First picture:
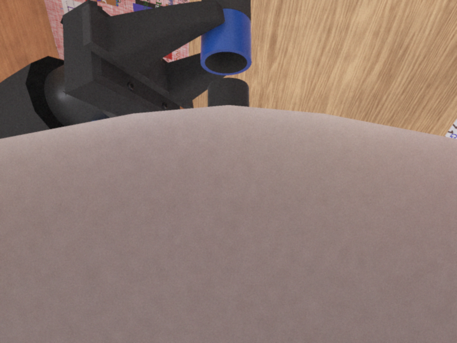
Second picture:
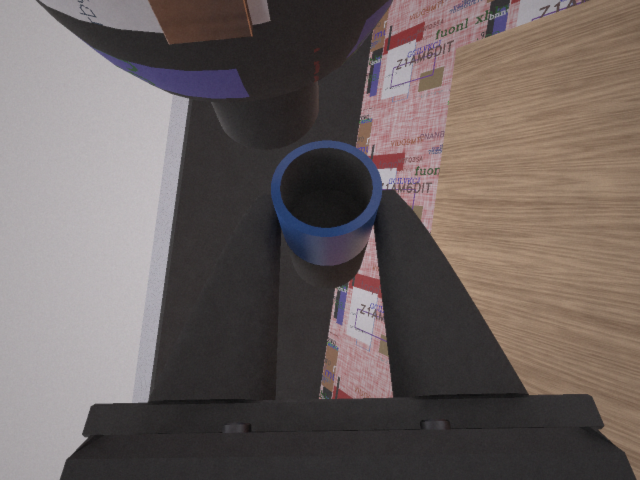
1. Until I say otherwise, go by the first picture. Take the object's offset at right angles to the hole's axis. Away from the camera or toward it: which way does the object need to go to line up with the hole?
away

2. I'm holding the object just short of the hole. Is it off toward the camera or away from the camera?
It's off toward the camera.

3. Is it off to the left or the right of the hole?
right

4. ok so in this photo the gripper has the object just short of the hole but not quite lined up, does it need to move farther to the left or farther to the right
farther to the left

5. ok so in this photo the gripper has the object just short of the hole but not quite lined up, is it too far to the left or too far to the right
too far to the right
